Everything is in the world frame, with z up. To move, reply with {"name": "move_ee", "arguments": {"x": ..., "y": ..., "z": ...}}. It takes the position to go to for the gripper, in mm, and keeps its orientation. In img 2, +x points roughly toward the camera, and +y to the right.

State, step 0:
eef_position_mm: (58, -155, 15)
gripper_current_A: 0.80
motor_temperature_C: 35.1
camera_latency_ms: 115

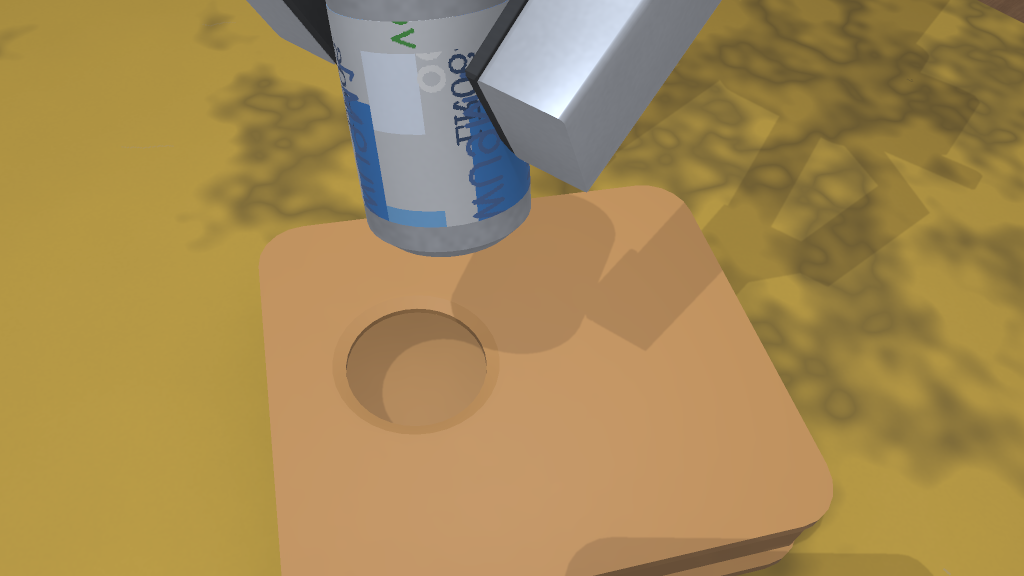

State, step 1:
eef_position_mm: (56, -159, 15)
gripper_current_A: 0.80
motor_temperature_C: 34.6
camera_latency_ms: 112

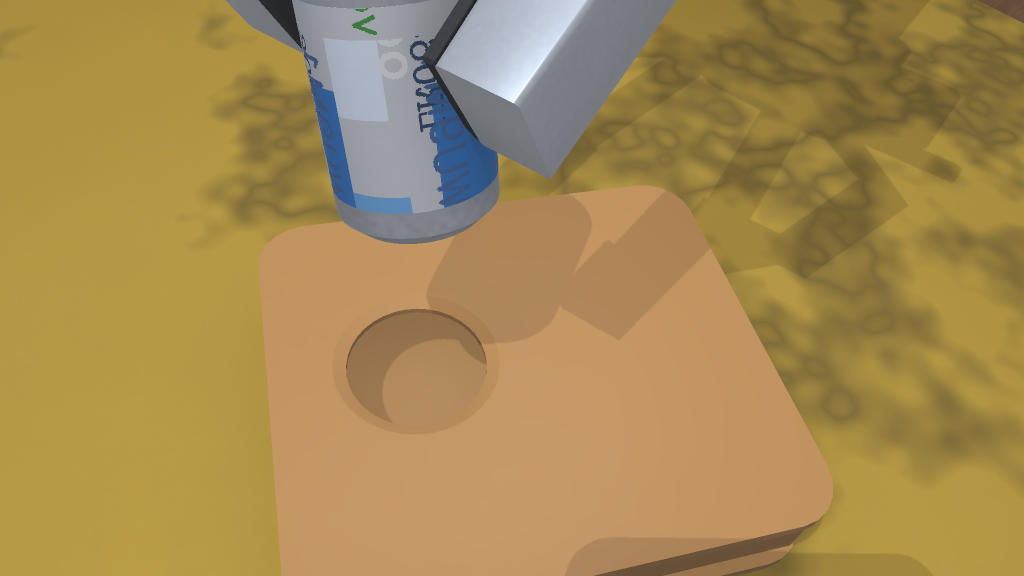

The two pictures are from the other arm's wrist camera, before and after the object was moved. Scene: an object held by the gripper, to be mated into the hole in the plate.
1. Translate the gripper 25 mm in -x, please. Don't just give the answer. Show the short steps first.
Now at (56, -159, 15)
Move by (-25, 0, 0)
x: 56 - 25 = 31
y: -159 + 0 = -159
z: 15 + 0 = 15
So: {"name": "move_ee", "arguments": {"x": 31, "y": -159, "z": 15}}
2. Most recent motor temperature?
34.6 C
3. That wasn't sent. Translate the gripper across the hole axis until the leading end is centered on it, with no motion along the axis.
{"name": "move_ee", "arguments": {"x": 59, "y": -160, "z": 15}}
